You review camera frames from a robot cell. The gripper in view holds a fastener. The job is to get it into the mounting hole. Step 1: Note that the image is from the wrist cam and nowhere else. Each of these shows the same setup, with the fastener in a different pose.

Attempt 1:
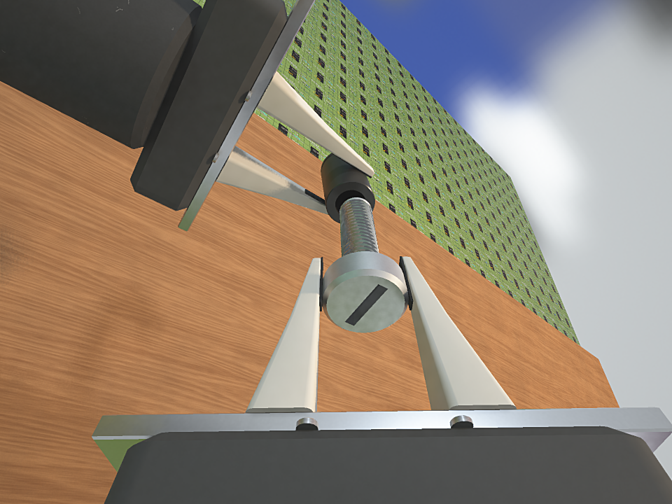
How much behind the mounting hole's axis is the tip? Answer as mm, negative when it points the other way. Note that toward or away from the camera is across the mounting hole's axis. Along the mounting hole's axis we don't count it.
-2.6
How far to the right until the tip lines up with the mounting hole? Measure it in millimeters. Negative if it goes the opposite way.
-1.6

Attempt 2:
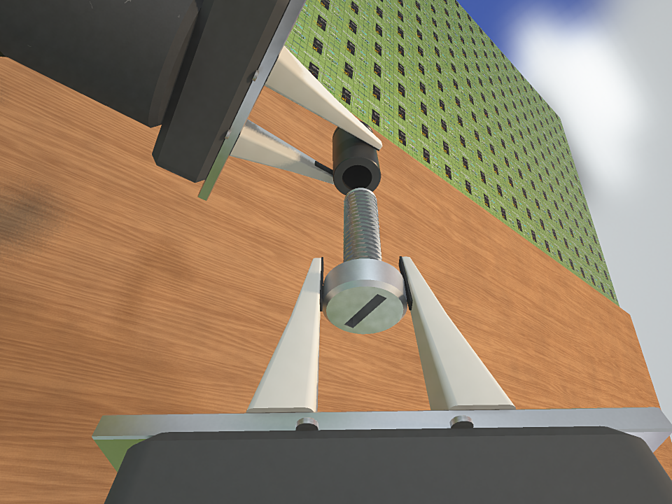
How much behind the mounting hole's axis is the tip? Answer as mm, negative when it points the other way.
-4.7
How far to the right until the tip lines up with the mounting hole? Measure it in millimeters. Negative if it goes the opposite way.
-0.5

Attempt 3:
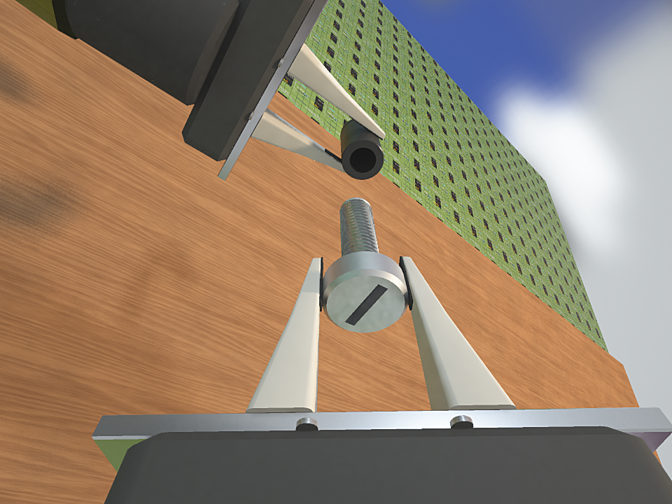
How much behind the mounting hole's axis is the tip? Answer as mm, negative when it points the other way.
1.4
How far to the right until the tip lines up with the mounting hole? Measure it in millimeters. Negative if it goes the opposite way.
7.5

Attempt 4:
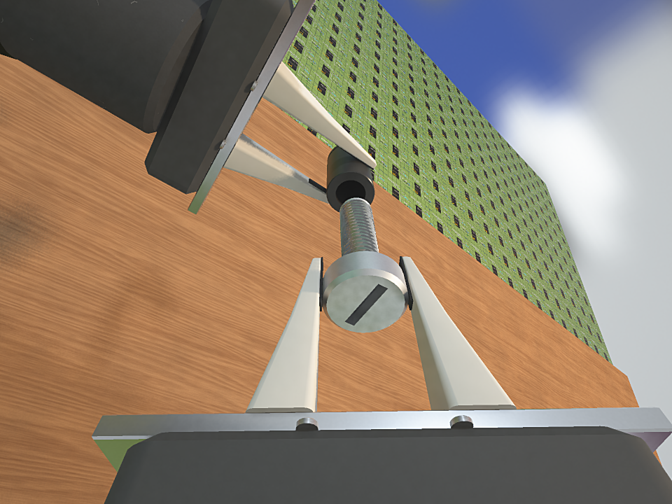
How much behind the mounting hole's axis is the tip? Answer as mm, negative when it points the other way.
-0.9
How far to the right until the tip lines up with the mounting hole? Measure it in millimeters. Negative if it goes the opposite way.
-1.8

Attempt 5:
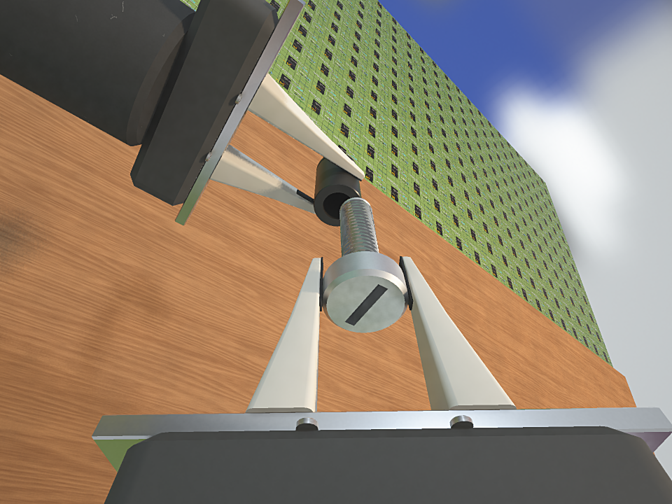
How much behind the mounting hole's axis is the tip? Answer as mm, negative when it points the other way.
-5.3
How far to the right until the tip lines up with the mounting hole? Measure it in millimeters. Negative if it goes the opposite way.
-8.9
